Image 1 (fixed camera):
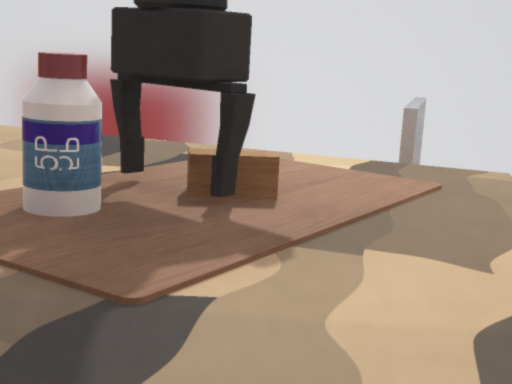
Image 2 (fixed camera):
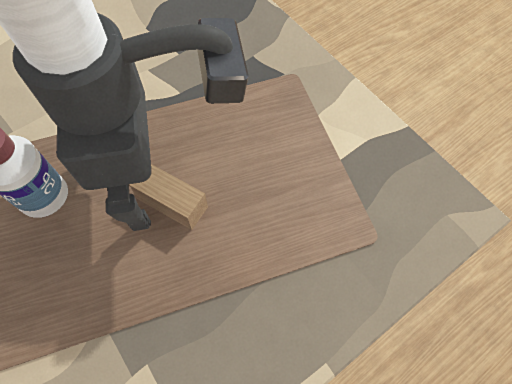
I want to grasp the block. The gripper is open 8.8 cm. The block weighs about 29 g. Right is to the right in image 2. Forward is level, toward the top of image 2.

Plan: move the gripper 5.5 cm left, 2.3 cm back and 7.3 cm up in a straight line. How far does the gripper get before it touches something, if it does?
All the way
